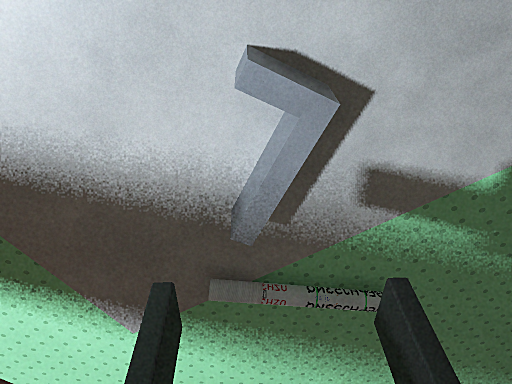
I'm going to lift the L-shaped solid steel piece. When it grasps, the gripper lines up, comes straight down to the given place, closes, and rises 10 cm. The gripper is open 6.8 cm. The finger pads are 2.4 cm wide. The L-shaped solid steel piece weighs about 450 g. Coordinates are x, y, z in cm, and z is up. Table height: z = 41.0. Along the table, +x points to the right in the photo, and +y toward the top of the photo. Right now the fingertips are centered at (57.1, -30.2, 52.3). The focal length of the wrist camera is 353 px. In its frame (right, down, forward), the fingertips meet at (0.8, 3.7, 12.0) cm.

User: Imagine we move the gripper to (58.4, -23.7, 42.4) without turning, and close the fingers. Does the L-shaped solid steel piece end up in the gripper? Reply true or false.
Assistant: false

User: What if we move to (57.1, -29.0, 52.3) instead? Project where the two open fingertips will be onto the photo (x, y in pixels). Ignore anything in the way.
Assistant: (174, 279) and (386, 275)

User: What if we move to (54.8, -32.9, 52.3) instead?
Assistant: (125, 351) and (304, 347)

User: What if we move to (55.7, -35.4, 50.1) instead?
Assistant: (168, 337) and (312, 334)

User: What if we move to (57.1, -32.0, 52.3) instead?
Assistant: (185, 336) and (369, 332)

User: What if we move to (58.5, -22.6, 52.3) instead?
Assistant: (198, 73) and (505, 71)

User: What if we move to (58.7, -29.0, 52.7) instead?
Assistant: (223, 288) and (440, 284)

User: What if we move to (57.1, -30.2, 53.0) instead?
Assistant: (175, 322) and (385, 318)

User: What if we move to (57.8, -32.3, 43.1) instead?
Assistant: (219, 198) and (334, 196)
